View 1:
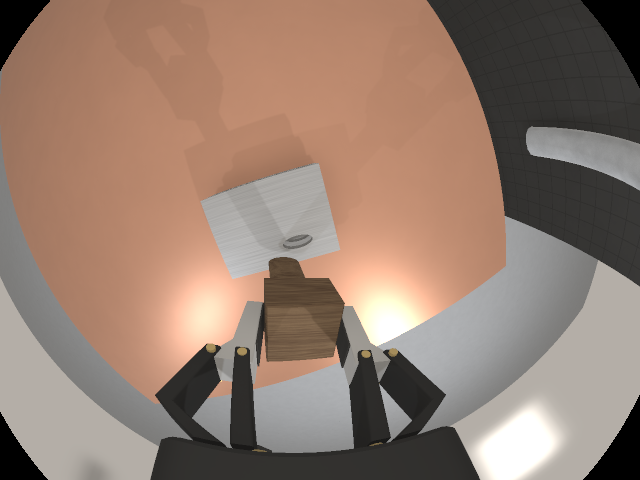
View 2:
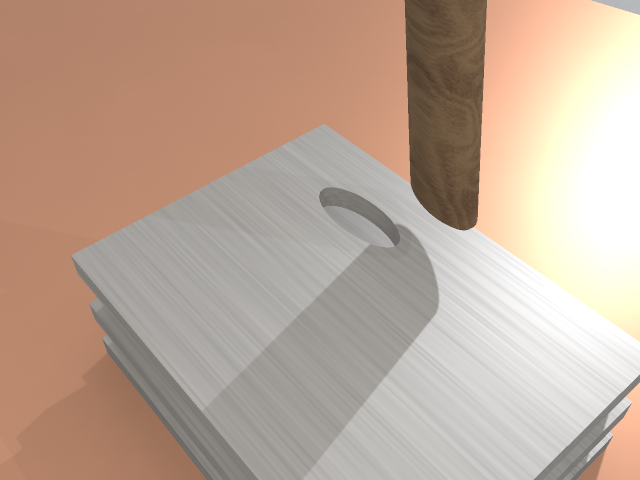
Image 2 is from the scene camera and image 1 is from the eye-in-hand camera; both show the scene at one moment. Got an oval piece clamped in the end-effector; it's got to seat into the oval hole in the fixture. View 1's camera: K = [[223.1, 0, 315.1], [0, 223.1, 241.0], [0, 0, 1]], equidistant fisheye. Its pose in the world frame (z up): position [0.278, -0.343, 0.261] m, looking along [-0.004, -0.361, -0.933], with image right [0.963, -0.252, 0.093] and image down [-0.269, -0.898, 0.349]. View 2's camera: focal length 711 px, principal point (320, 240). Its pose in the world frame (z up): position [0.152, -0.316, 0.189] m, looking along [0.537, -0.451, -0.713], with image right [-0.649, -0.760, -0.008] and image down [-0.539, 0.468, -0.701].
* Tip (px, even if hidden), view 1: (283, 262)
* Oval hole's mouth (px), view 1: (297, 241)
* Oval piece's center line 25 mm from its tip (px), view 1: (286, 273)
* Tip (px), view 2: (442, 200)
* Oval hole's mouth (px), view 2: (358, 216)
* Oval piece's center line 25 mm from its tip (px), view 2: (442, 121)
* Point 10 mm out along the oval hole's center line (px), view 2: (359, 190)
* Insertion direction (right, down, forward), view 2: [0.01, 0.70, 0.71]
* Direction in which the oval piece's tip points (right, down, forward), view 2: [0.11, 0.77, 0.63]
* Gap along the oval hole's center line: 11.1 mm
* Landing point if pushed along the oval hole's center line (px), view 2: (438, 229)
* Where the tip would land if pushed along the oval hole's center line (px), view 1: (284, 258)
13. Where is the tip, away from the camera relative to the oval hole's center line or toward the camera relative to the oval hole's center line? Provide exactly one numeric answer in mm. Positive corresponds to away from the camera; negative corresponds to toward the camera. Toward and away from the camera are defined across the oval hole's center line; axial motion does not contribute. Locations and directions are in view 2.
-2.4
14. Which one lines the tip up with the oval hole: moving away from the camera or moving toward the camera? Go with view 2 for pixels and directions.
Away
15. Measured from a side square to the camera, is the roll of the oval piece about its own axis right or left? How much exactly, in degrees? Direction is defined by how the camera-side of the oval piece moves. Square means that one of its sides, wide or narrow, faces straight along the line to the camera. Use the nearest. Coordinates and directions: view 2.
26.4° right
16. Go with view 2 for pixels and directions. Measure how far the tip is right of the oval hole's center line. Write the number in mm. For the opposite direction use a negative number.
23.2
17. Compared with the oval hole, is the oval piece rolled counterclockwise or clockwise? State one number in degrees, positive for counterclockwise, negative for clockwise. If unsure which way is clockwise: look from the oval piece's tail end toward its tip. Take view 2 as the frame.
-21.4
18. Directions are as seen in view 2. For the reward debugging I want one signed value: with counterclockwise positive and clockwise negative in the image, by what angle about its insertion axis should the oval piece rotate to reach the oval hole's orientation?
21.4°
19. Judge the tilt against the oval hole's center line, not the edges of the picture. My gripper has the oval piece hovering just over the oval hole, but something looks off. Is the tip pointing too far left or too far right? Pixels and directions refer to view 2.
Too far right.
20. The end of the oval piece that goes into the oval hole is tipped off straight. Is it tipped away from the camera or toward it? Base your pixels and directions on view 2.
toward
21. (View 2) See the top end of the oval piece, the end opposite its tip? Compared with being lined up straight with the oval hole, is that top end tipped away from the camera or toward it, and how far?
Away from the camera, 5.2 degrees.
